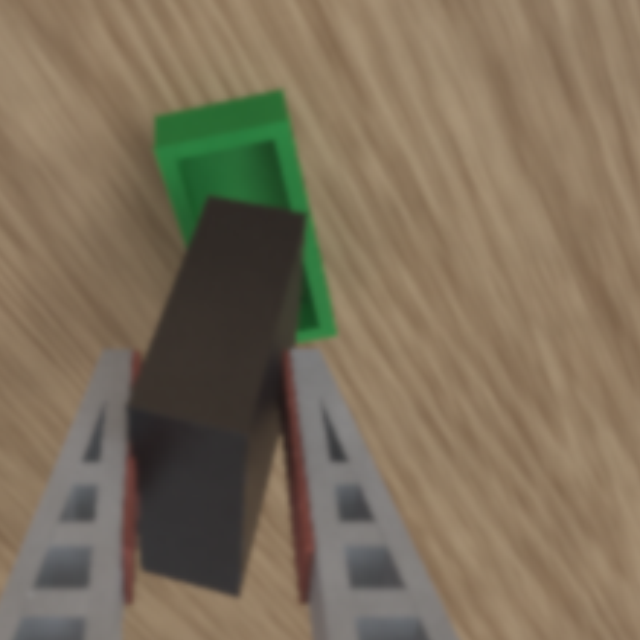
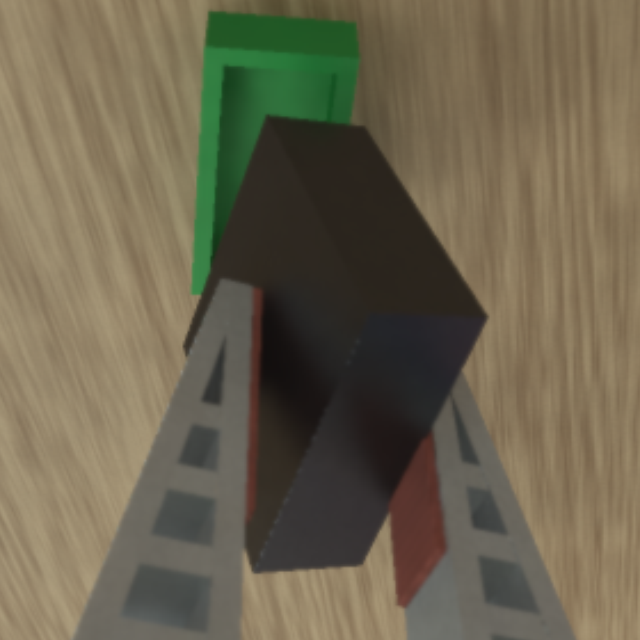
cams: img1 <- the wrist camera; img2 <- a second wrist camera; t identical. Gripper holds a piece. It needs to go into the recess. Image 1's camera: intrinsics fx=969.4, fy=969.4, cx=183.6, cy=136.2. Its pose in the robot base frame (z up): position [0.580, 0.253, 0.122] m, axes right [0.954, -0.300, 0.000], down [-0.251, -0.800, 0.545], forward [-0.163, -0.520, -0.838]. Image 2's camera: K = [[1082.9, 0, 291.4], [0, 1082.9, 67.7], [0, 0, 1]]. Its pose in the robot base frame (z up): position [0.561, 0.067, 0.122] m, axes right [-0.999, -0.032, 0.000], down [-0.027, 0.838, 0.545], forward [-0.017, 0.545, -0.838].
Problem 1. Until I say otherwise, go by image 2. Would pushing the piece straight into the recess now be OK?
No. Swing the piece's rear end 17 degrees to the left, pivoting on its leading end. Twist it 14 degrees anticlockwise, as seen from its rear end. Then slide it straight in.
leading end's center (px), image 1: (253, 295)
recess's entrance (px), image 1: (251, 248)
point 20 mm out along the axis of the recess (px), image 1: (260, 345)
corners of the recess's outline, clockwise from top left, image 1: (175, 159), (274, 138), (320, 328), (232, 343)
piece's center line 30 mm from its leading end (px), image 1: (196, 482)
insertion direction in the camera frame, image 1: [0.00, -0.54, 0.84]
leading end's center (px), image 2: (270, 239)
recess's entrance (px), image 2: (269, 185)
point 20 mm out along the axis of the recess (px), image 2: (266, 292)
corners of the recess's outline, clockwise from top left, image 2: (223, 65), (337, 73), (308, 289), (209, 283)
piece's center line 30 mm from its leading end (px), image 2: (352, 422)
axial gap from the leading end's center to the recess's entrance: 10.5 mm
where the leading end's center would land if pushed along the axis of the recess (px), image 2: (271, 186)
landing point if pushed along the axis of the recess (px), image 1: (249, 248)
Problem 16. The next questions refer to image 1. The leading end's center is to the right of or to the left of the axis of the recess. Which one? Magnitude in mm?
left, 0.4 mm
